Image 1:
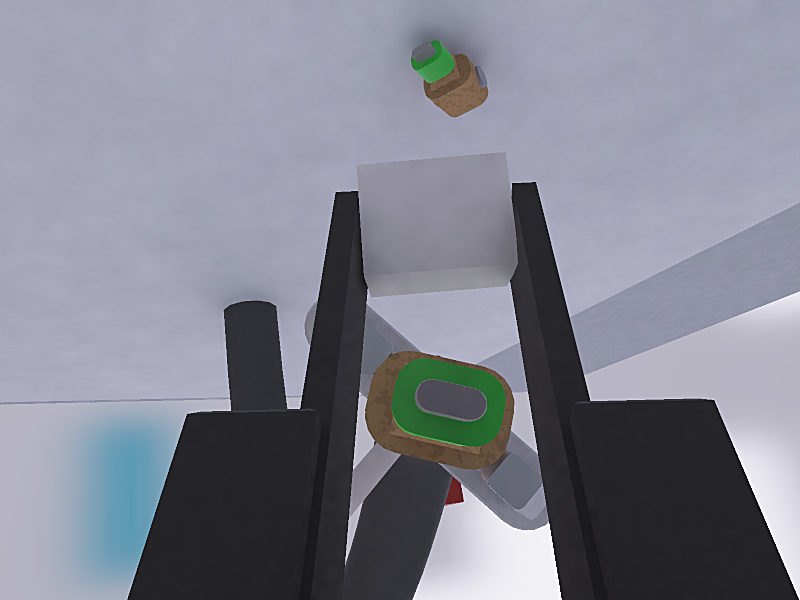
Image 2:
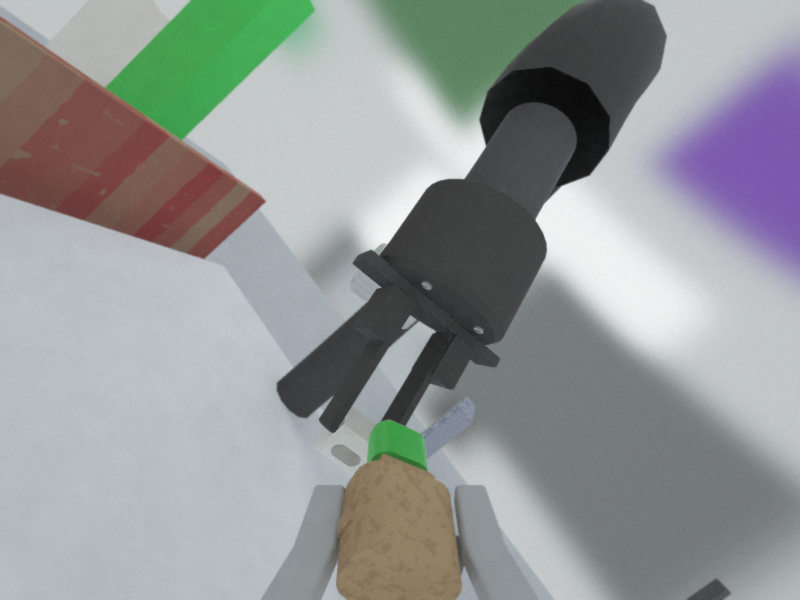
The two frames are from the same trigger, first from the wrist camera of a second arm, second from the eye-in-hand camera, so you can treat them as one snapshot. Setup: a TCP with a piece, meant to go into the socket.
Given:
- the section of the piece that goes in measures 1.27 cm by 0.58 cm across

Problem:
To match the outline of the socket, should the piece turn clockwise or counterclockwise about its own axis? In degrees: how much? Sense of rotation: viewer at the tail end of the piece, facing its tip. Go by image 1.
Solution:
17° clockwise
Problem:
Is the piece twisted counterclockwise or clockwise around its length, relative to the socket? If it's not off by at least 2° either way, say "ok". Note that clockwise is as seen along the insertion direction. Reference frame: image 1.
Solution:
Counterclockwise
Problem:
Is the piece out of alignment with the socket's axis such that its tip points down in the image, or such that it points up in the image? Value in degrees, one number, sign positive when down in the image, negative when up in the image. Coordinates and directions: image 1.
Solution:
0
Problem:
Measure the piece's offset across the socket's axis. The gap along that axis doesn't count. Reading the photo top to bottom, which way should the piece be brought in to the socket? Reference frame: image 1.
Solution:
Toward the top
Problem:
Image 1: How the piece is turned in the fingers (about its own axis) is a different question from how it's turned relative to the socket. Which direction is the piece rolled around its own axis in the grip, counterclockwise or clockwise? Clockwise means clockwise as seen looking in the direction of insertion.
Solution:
Clockwise
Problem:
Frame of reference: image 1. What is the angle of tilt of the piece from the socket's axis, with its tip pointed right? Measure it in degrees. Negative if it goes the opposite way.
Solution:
2
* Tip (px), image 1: [451, 399]
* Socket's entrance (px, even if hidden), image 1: [429, 237]
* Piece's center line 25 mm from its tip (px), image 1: [441, 407]
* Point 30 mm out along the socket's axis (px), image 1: [427, 279]
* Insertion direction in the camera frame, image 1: [-0.04, -0.22, -0.97]
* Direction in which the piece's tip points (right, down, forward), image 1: [0.00, -0.23, -0.97]
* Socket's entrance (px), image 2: [345, 455]
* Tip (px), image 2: [396, 428]
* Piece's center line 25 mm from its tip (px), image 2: [397, 480]
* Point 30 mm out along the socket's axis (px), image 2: [338, 521]
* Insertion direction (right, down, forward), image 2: [-0.05, -0.39, 0.92]
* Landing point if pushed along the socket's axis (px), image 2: [395, 418]
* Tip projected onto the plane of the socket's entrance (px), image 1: [453, 397]
